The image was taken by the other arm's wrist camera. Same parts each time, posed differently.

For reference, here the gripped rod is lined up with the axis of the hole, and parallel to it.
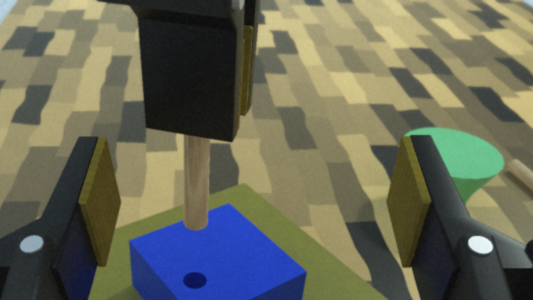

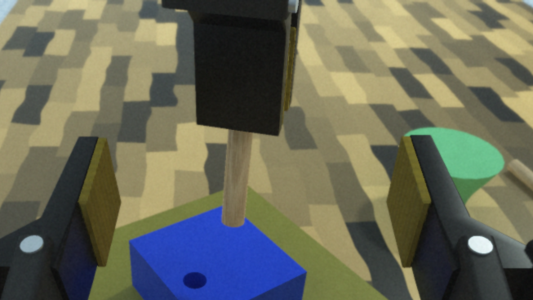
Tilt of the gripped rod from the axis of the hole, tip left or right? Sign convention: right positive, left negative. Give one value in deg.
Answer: -1

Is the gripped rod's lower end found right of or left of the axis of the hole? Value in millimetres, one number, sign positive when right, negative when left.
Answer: 11.7

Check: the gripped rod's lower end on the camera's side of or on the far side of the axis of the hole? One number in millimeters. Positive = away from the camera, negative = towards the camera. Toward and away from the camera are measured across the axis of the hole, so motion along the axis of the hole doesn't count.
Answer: 5.9
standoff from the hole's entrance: 21.1 mm

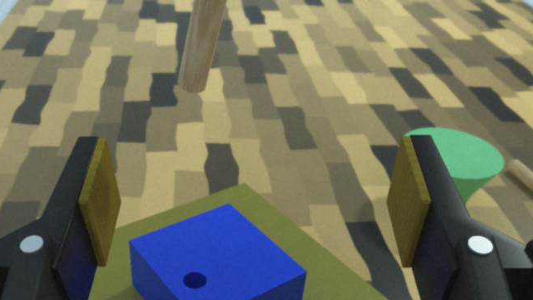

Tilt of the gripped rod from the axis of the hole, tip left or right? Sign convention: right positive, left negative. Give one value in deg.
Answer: -10

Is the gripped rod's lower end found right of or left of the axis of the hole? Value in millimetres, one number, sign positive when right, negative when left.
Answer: -1.5

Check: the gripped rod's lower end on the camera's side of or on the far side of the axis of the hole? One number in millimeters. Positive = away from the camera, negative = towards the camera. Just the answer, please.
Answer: 0.6
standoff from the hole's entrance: 69.9 mm
